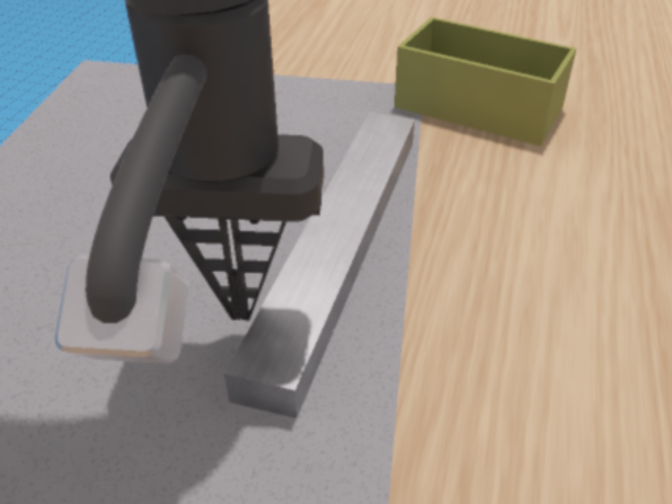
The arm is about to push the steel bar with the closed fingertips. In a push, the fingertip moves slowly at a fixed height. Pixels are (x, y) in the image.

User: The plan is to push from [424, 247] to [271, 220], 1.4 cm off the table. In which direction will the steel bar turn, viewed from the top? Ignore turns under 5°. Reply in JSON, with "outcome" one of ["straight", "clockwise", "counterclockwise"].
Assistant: {"outcome": "clockwise"}
